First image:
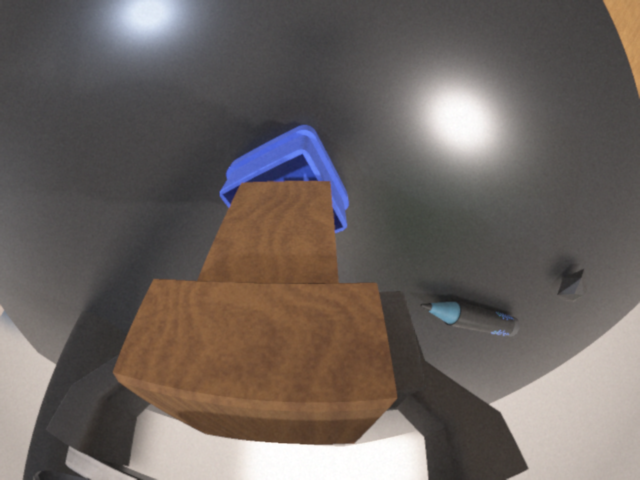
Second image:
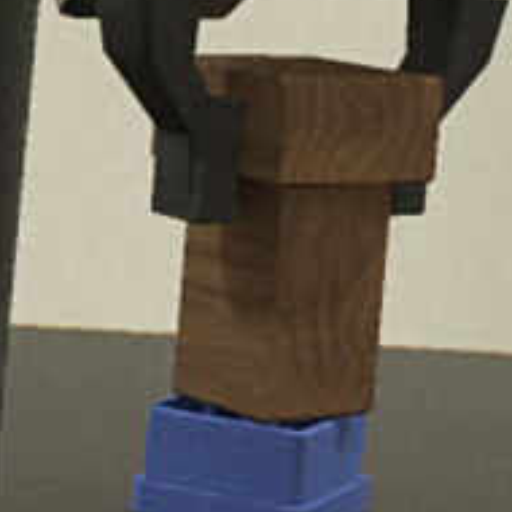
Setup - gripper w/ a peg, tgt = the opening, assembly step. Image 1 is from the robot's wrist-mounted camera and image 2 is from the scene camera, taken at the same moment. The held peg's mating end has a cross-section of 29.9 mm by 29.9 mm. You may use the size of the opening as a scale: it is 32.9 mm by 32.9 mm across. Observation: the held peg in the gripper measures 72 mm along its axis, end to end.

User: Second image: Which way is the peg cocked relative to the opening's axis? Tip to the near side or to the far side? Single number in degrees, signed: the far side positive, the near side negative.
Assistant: -1

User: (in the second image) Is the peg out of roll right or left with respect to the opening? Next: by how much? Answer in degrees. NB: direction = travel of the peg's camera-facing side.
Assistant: left, 26°

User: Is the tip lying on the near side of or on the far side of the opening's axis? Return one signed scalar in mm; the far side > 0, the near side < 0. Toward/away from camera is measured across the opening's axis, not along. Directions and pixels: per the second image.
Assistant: -0.7

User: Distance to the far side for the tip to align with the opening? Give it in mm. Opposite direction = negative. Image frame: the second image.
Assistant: 0.7

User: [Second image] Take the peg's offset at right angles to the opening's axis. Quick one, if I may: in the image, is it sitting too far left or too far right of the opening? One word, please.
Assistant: right

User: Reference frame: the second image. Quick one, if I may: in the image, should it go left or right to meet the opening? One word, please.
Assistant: left

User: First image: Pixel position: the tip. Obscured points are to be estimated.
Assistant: [288, 216]

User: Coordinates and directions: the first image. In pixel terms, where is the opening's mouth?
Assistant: [283, 210]

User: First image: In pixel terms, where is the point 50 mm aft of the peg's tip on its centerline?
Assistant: [271, 340]

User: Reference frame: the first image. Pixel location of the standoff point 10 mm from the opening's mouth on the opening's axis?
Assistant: [280, 227]

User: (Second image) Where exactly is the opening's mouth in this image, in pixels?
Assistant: [259, 405]

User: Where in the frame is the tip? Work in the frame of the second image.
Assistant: [271, 405]

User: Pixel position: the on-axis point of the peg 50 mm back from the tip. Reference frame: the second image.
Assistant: [292, 169]

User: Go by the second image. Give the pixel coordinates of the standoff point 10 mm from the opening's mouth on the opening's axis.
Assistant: [263, 358]

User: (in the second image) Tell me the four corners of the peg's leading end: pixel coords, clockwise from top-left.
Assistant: [179, 396], [279, 387], [364, 414], [264, 424]

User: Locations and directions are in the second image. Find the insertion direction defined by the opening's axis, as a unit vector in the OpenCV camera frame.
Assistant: [-0.09, 0.99, 0.15]

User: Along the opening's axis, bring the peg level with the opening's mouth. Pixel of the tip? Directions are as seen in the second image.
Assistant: [271, 407]

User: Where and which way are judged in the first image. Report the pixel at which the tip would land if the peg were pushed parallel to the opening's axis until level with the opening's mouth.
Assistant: [288, 215]

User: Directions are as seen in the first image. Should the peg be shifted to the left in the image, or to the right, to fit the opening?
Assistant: It should be shifted to the left.

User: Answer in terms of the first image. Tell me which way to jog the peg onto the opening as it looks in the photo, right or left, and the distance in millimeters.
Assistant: Left, 2.0 millimeters
